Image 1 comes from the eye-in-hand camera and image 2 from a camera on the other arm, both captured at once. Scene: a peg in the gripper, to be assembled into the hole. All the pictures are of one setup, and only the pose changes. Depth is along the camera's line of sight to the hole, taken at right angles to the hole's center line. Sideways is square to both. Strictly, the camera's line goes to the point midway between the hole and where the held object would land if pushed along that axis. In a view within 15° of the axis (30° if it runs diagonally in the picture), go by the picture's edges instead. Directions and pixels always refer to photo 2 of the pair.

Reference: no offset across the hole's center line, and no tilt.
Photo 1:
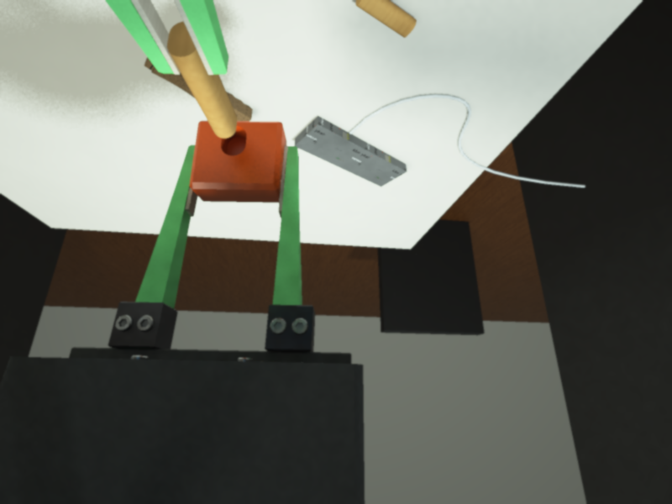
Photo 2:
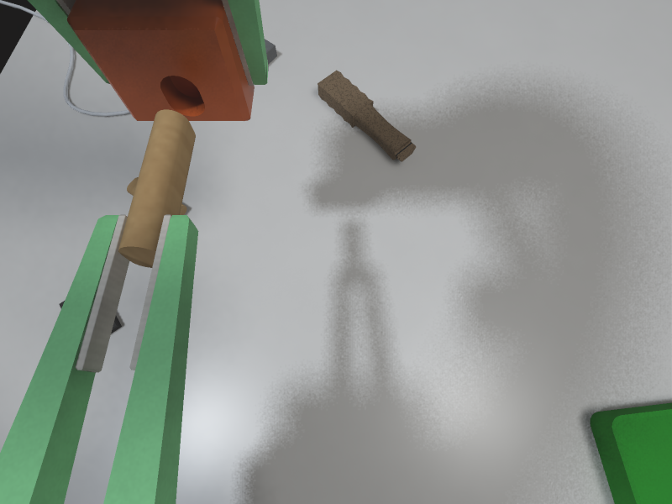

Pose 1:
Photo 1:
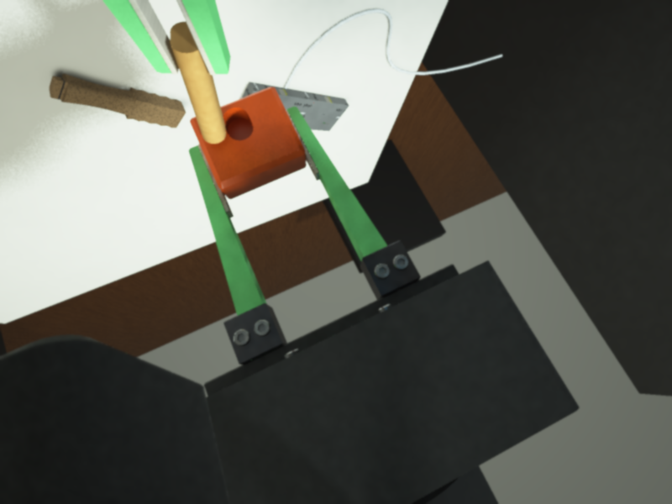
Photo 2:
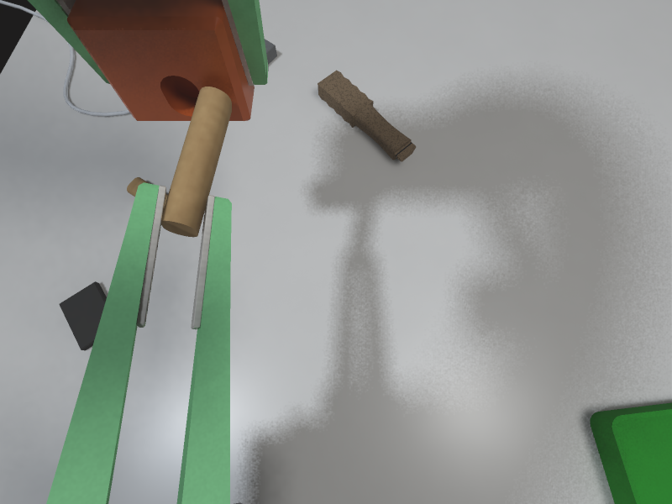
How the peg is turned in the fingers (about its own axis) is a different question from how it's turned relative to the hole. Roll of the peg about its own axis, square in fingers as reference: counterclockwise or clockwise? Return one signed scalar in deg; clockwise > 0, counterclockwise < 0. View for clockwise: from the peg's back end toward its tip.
-11.5
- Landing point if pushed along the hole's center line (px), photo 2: (216, 98)

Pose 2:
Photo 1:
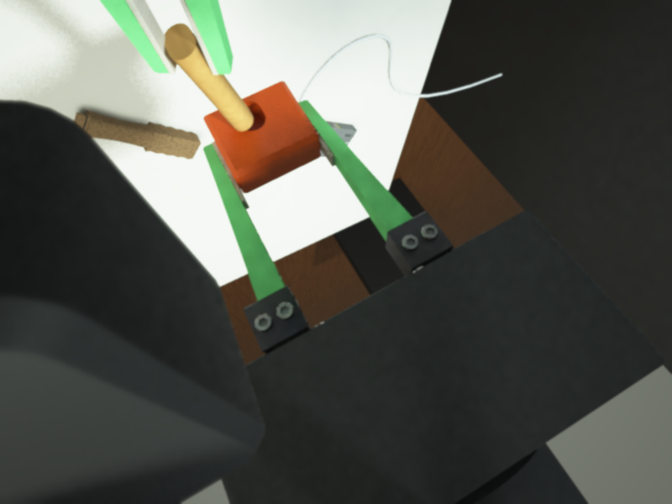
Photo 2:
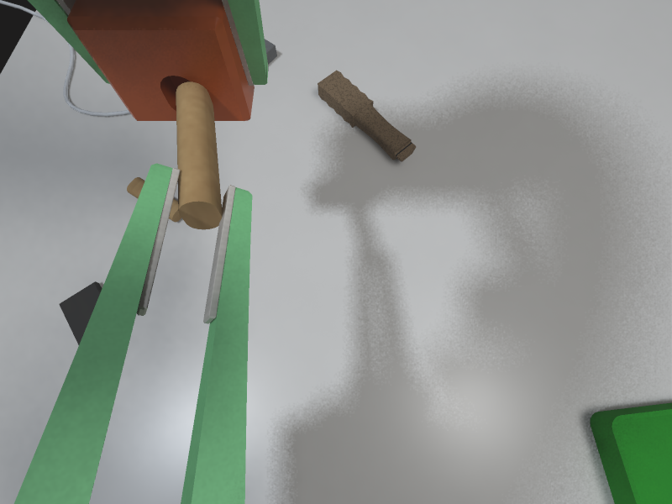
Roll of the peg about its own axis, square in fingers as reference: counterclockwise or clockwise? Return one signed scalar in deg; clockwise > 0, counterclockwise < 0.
-29.6
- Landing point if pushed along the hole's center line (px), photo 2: (196, 97)
